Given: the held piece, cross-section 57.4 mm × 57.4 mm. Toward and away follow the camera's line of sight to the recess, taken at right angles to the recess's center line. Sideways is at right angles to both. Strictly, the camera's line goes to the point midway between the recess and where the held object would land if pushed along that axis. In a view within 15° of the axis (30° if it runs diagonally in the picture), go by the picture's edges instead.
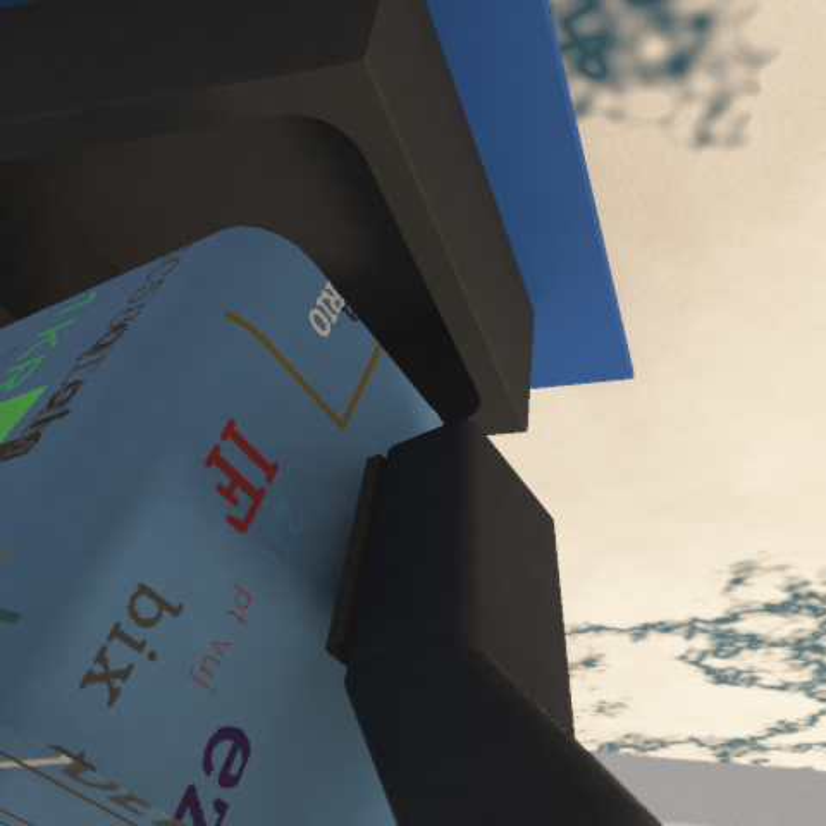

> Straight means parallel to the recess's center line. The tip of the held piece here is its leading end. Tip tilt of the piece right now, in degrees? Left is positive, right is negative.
-11°
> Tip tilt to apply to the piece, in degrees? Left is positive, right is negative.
+11°
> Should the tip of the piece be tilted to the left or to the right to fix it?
The tip should be tilted to the left.
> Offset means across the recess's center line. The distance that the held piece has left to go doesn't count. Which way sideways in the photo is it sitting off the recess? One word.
right
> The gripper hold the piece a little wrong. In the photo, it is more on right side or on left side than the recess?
Right side
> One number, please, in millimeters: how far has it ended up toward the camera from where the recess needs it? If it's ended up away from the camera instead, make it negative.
+7 mm
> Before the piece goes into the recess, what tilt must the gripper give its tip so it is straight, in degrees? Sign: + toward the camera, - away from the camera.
+5°
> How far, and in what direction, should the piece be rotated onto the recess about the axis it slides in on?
17 degrees clockwise
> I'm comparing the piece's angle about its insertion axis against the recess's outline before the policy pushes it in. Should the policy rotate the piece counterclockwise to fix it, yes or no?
No.
